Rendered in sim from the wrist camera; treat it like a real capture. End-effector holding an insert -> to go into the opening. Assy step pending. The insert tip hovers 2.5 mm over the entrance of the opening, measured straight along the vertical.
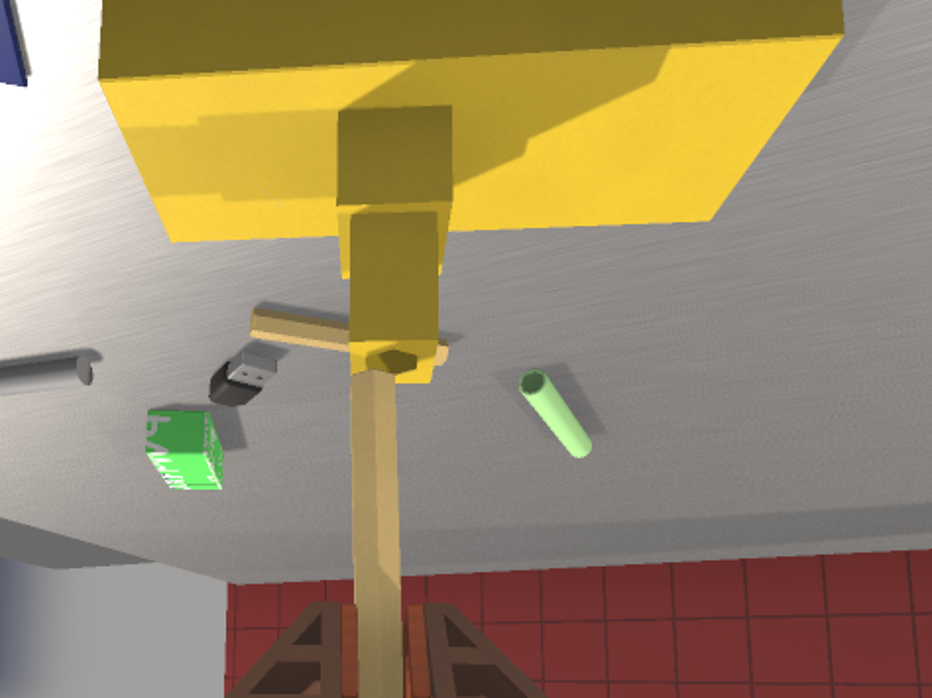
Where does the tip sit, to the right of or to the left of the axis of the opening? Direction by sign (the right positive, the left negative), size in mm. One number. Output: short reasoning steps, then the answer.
Tip at (372, 379), opening at (392, 363)
Gap along the axis ≈ 2.5 mm
Pushed straight in, it lands at (372, 363)
Its miss has a component of 20.1 px to the left
Scale that way ≈ 6.41 px/mm
Offset = 20.1 / 6.41 = 3.1 mm
So: -3.1

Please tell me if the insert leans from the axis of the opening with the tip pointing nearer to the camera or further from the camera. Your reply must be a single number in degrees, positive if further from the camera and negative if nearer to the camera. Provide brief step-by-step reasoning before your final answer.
Tip at (372, 379)
30 mm back along its center line: (376, 567)
If it were straight, that would be at (371, 568)
The difference has a component of 0.4 px nearer to the camera
At about 1.16 px/mm, that's 0.4 / 1.16 = 0.3 mm
Its back end leans asin(0.3 / 30) = 1° that way, so its tip points further from the camera
So: 1

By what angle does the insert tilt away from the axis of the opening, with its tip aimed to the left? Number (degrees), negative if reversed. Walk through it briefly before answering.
Tip at (372, 379)
30 mm back along its center line: (376, 567)
If it were straight, that would be at (371, 568)
The difference has a component of 5.4 px to the right
At about 6.65 px/mm, that's 5.4 / 6.65 = 0.8 mm
Its back end leans asin(0.8 / 30) = 2° that way, so its tip points to the left
So: 2

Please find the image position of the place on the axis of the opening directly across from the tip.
(392, 379)
